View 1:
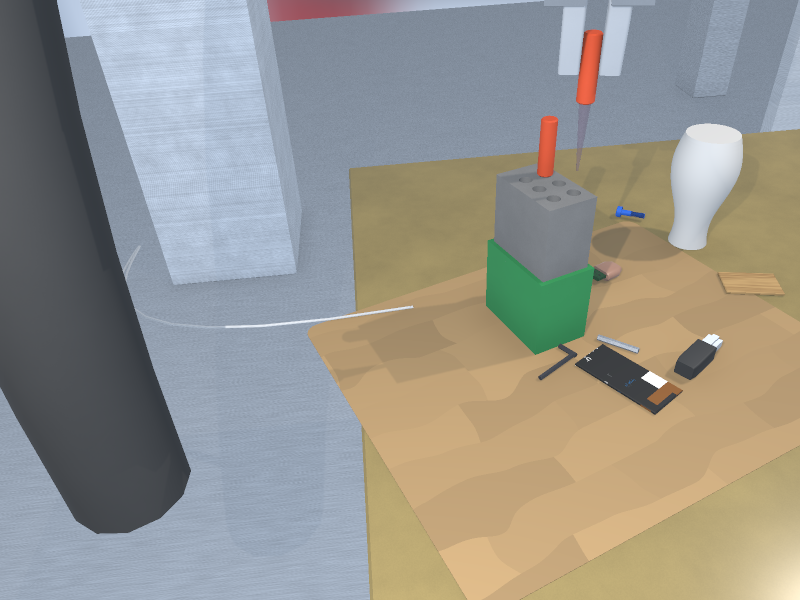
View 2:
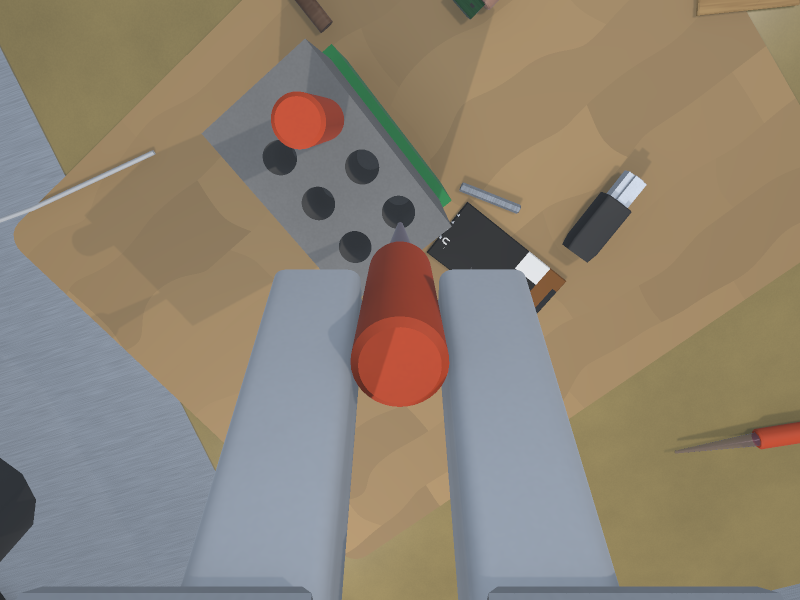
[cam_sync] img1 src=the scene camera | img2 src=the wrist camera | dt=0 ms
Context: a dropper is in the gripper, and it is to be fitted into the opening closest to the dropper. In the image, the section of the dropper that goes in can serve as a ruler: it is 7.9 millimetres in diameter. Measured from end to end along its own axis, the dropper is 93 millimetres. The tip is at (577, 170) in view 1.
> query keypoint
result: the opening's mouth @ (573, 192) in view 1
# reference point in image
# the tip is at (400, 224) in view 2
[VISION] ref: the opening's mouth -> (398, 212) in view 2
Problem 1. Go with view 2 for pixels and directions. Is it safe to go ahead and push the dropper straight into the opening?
Yes. It's lined up and straight, so guide it straight in.
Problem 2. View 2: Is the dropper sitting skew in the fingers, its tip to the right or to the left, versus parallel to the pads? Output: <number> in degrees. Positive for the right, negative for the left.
0
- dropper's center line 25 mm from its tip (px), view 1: (581, 136)
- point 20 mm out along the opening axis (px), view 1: (576, 167)
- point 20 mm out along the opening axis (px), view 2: (398, 224)
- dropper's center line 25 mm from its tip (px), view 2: (400, 244)
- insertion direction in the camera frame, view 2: [0.00, -0.31, 0.95]
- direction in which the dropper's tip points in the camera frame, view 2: [0.00, -0.31, 0.95]
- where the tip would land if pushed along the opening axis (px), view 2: (400, 214)
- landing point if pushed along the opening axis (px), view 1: (574, 193)
